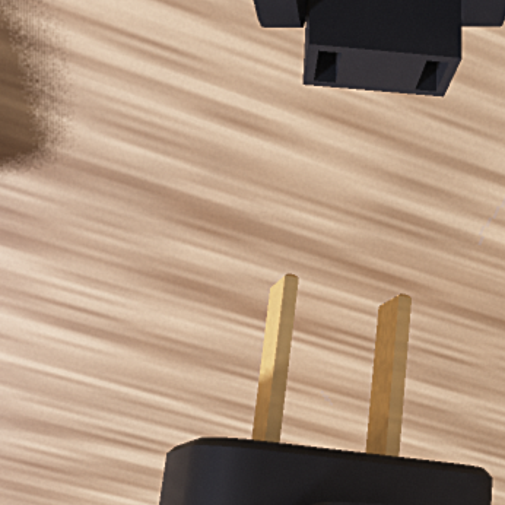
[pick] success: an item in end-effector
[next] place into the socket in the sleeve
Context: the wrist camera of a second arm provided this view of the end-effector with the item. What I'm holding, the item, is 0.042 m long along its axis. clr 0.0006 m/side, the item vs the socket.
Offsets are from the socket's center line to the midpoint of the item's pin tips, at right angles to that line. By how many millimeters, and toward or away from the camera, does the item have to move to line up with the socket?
2.7 mm away from the camera.

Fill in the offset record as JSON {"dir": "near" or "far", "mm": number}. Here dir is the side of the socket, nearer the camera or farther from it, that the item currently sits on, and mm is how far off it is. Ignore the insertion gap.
{"dir": "near", "mm": 2.7}

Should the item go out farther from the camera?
Yes

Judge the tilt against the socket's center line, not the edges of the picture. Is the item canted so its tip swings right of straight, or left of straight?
Right

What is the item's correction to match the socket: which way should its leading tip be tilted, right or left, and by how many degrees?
Left, 4 degrees

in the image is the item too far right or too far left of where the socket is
too far left

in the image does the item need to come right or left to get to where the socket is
right
